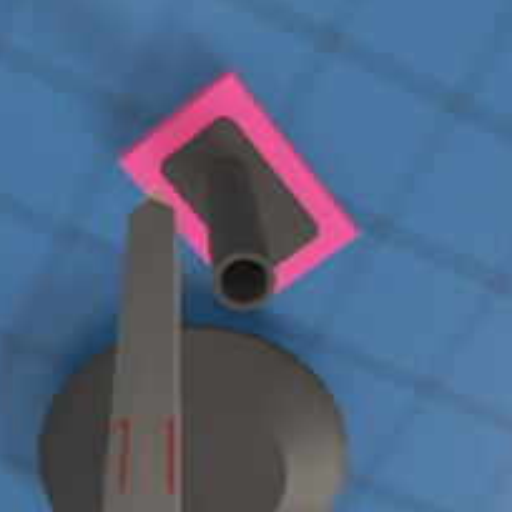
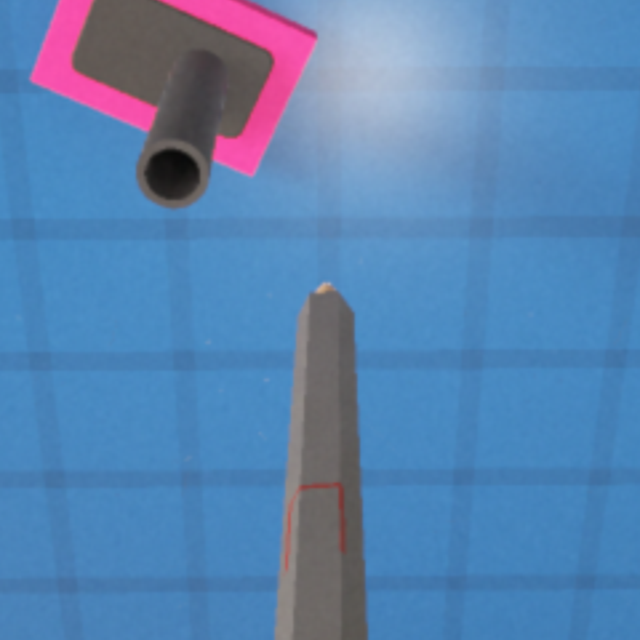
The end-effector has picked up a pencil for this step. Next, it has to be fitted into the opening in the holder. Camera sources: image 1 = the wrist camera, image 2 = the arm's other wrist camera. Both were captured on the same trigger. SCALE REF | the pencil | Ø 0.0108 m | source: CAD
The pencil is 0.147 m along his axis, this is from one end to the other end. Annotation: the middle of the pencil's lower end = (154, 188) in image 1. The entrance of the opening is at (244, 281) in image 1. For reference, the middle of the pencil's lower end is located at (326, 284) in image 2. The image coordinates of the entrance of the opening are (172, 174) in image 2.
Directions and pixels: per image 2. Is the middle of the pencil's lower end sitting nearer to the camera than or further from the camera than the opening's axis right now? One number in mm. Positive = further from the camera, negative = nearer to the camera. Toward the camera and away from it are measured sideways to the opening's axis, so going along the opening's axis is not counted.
13.8
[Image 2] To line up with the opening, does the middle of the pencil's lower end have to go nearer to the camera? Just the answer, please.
yes
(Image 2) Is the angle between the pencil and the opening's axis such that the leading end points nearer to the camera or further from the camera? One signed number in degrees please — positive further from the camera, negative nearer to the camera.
5
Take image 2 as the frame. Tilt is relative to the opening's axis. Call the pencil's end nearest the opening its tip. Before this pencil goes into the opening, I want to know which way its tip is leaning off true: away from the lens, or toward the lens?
Away from the lens
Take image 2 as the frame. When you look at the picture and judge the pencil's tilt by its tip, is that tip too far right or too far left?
The tip is too far right.
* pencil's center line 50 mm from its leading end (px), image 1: (150, 313)
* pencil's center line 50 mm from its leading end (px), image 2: (324, 397)
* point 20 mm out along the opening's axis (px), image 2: (162, 211)
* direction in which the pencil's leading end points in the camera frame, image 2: [0.02, -0.37, 0.93]
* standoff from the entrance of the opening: 16.7 mm
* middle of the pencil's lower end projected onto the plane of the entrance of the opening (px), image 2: (324, 250)
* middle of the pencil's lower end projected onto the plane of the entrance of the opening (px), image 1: (154, 163)
